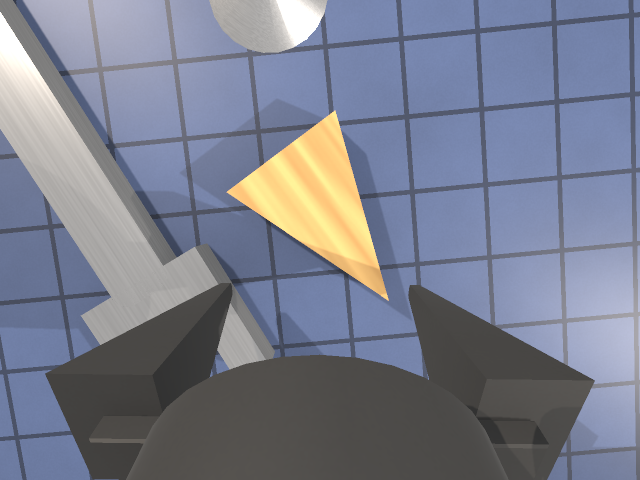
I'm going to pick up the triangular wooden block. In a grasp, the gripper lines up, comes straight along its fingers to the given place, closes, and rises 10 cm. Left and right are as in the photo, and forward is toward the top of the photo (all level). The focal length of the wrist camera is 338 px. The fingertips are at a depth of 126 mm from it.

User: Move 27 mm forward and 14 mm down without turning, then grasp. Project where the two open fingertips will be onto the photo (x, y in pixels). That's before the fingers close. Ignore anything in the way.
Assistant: [239, 215] and [401, 216]

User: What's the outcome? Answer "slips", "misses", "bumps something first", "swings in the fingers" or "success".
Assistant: success
